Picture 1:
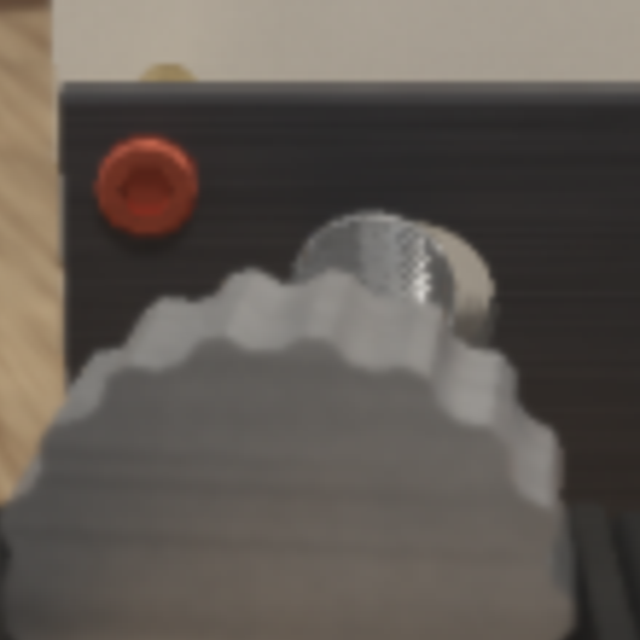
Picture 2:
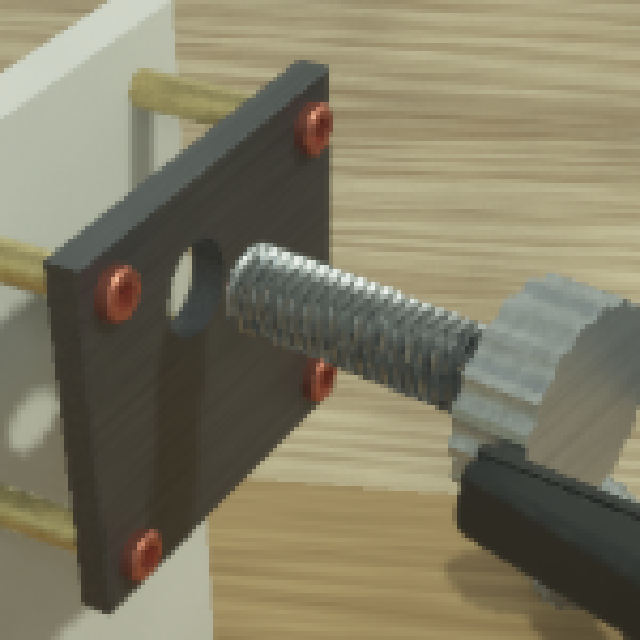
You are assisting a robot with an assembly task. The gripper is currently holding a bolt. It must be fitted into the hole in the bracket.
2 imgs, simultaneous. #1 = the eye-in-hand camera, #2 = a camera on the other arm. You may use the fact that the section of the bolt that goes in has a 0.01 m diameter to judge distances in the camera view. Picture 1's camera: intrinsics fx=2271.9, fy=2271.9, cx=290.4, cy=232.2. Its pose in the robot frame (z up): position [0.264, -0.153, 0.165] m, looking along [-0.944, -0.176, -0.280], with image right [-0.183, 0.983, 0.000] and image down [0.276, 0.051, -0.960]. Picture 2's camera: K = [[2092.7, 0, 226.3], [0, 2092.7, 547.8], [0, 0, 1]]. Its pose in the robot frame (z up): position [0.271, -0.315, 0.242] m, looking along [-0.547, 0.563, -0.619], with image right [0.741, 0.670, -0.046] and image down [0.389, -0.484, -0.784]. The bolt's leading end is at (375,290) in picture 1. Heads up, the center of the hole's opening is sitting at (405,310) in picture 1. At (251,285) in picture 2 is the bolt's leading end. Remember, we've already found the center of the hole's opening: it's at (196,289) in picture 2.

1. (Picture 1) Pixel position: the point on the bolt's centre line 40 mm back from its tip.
(284,587)
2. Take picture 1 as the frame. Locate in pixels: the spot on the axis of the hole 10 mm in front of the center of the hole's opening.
(413,364)
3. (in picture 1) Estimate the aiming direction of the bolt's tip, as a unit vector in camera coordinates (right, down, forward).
[0.13, -0.29, 0.95]
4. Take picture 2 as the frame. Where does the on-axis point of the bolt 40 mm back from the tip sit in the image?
(570,409)
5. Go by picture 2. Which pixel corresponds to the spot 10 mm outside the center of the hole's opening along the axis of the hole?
(273,310)
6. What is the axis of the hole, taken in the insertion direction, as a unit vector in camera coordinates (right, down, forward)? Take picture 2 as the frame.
[-0.85, -0.29, 0.44]
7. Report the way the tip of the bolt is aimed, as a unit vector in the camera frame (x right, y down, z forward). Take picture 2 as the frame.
[-0.78, -0.37, 0.51]
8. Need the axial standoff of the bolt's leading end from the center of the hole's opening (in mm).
9 mm
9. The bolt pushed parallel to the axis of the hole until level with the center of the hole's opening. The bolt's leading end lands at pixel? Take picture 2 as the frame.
(183,266)
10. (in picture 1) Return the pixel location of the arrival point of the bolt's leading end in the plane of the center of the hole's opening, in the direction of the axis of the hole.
(370,247)
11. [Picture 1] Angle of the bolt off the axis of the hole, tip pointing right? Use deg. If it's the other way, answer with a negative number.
7
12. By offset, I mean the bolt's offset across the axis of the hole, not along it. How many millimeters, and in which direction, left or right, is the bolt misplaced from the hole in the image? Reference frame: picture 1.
2 mm, left
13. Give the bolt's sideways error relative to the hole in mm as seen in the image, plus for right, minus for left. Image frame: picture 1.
-2 mm
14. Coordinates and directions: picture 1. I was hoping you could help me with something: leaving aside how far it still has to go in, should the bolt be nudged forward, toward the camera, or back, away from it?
back
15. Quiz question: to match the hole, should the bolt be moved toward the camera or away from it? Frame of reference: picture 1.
Away from it
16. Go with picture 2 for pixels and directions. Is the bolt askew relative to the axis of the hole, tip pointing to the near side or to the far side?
Far side
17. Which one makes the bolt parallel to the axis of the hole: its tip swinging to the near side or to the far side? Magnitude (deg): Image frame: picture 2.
Near side, 6°
